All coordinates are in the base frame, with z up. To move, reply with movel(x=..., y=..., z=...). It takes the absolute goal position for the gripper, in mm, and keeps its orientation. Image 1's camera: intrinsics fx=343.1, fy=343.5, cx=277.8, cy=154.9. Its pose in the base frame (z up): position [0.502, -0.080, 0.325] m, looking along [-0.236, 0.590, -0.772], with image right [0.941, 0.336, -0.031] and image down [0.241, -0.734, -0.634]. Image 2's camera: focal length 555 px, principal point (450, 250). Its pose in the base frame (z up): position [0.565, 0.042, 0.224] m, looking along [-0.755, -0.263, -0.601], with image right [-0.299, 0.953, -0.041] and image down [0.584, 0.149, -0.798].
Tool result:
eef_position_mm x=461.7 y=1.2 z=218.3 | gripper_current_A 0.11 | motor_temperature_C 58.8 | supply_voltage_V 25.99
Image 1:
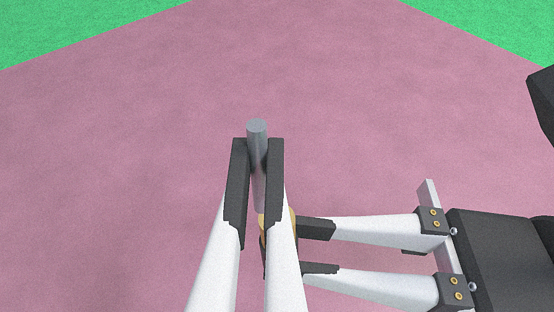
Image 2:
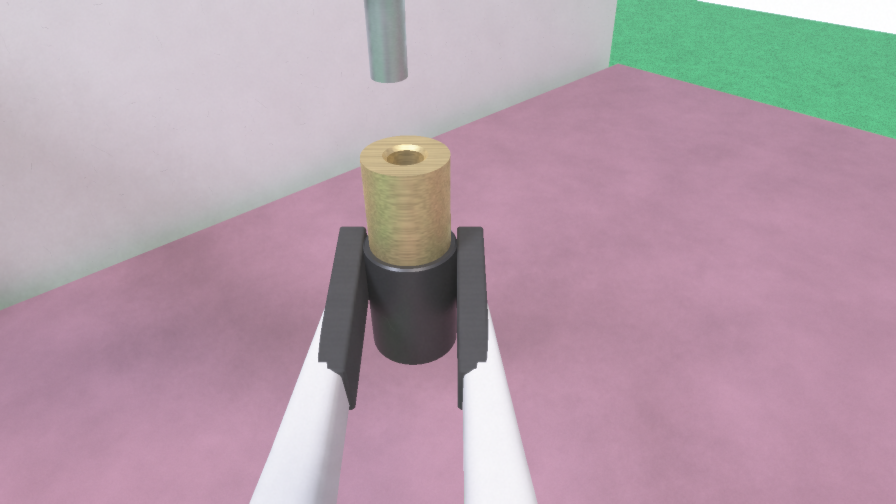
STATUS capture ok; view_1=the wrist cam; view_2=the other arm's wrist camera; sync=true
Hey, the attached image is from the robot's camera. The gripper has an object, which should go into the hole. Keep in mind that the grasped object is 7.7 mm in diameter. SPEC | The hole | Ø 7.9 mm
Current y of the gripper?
1.2 mm
